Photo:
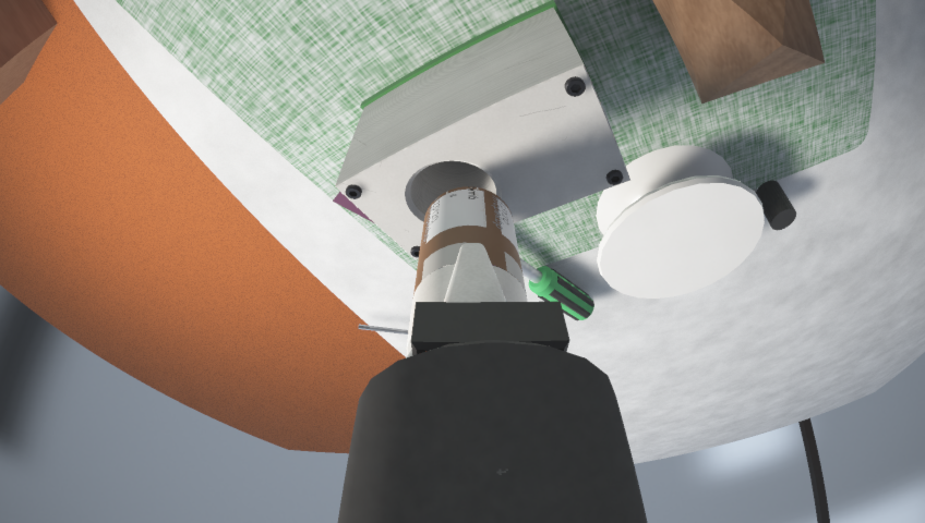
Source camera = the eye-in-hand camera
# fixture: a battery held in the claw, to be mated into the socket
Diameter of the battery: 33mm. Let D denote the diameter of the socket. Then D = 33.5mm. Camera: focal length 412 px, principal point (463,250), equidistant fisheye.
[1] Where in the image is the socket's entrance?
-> (453,197)

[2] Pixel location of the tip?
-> (468,225)

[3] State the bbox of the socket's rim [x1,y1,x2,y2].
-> [409, 164, 496, 226]

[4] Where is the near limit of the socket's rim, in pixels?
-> (453,164)

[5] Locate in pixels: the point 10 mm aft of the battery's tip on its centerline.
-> (468,241)

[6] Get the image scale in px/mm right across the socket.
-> 2.6

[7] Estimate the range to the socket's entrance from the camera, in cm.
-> 15.9 cm

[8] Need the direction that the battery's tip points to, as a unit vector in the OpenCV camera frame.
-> [0.00, -0.59, 0.81]

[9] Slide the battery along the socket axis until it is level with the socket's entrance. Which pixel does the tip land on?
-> (468,203)

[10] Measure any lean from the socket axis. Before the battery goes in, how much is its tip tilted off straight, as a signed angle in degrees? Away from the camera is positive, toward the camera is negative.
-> +15°

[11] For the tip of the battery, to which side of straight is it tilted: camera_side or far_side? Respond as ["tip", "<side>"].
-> ["tip", "far_side"]

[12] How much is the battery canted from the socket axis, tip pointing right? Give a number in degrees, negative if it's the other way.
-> -1

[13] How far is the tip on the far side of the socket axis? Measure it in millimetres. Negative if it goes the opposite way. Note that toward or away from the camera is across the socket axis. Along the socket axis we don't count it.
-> 2.6

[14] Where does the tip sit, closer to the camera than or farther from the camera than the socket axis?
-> Farther
